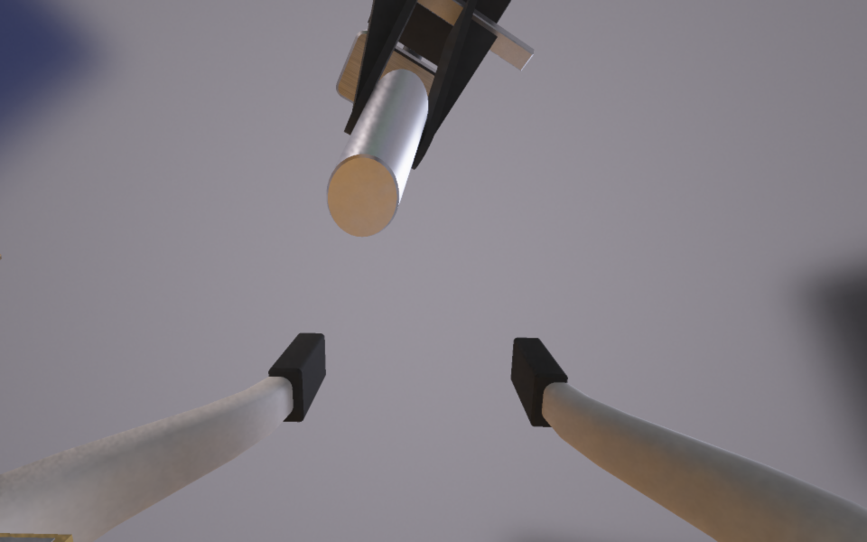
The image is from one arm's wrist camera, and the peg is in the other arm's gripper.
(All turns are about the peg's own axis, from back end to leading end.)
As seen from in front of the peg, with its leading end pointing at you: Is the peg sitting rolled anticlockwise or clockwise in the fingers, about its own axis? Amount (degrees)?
9° anticlockwise

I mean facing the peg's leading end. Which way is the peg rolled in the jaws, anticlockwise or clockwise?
Anticlockwise

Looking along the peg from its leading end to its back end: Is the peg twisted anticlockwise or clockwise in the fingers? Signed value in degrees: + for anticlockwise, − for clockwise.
9
